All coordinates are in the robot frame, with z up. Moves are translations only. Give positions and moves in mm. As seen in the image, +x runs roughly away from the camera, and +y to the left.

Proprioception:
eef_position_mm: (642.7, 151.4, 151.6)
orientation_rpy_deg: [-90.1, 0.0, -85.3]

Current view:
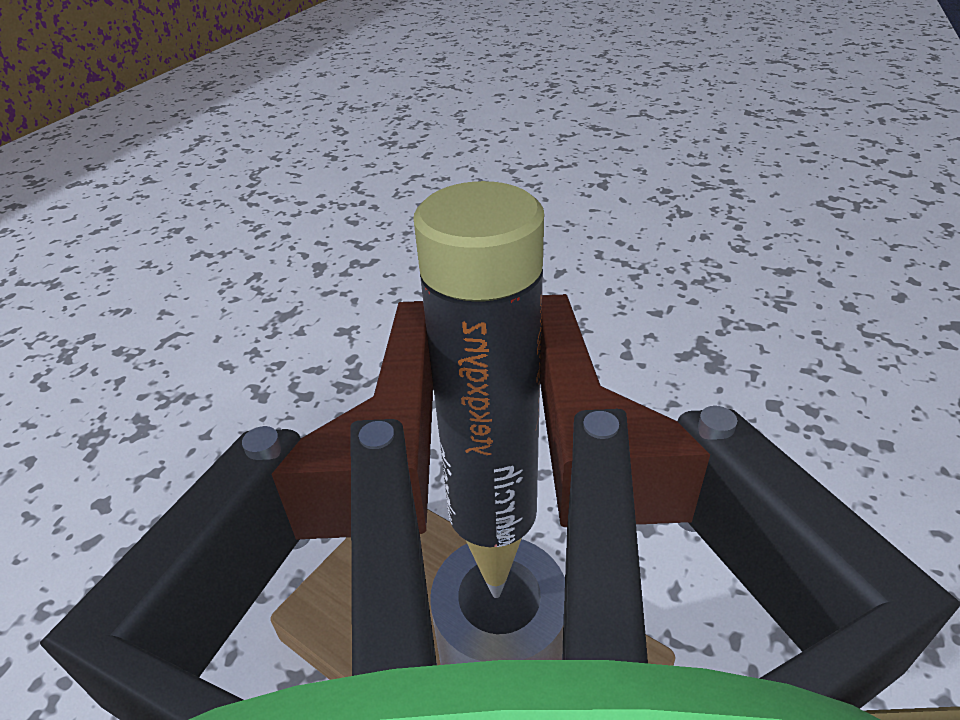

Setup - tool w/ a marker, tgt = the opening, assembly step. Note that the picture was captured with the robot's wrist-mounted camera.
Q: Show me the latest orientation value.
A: [-90.1, 0.0, -85.3]

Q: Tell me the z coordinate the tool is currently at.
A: 151.6

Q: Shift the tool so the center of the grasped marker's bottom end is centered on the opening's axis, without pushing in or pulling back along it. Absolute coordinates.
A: (643.3, 150.7, 151.6)
